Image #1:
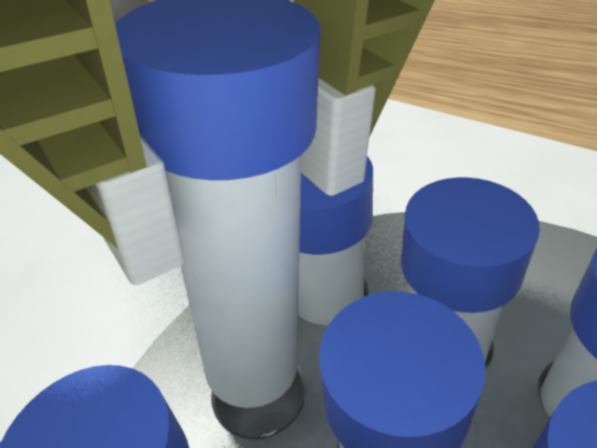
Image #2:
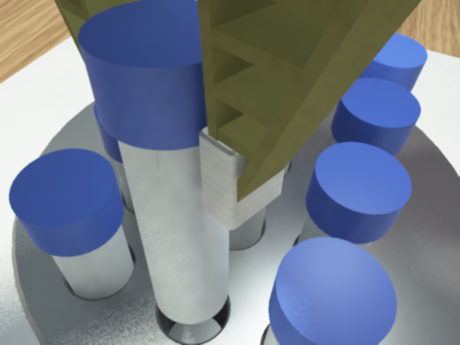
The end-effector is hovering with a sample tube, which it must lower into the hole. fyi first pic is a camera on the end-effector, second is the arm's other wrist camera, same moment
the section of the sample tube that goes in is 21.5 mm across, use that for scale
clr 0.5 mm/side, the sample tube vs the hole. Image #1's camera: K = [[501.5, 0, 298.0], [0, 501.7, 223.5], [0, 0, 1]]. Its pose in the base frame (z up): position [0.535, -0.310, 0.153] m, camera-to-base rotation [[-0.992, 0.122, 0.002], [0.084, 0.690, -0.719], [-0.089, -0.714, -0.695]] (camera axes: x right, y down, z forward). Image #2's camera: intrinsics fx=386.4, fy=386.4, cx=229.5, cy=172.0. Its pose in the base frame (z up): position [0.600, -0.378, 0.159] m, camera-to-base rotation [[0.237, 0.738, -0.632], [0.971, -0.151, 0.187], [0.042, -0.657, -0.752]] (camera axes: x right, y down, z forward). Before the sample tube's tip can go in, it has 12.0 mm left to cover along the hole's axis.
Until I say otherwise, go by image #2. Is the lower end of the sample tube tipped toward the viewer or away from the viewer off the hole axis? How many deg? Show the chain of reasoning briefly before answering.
If it were straight, the sample tube would be seen about 24° from end-on
It's seen about 30° from end-on
Its rear end leans 30 - 24 = 6° away from the viewer, so its lower end points toward the viewer
Final answer: toward, 6 degrees

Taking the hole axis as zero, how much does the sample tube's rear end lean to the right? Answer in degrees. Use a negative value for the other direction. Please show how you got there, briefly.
Lower end at (192, 290)
50 mm back along its center line: (178, 166)
If it were straight, that would be at (184, 183)
The difference has a component of 4.4 px to the left
At about 4.93 px/mm, that's 4.4 / 4.93 = 0.9 mm
Its rear end leans asin(0.9 / 50) = 1° that way, so its lower end points to the right
Final answer: -1

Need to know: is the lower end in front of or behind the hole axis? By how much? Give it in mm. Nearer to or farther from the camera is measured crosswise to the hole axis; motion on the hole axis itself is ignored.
0.0 mm

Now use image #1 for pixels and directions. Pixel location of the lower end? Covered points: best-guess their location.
(251, 366)

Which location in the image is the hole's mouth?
(258, 390)

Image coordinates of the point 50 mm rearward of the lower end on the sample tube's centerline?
(235, 204)

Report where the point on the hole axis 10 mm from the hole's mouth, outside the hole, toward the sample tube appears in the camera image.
(252, 370)

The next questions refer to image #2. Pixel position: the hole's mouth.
(193, 306)

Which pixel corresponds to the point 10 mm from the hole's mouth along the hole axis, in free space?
(192, 293)

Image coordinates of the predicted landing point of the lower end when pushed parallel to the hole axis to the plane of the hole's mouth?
(193, 306)

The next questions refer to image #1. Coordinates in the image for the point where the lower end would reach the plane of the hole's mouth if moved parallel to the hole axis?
(258, 390)

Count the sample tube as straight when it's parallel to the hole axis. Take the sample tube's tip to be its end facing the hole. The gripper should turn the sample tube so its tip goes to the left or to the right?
So the tip goes to the right.

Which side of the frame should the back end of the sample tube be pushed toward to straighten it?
Left

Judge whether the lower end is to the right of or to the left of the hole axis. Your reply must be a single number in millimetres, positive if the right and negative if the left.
0.0
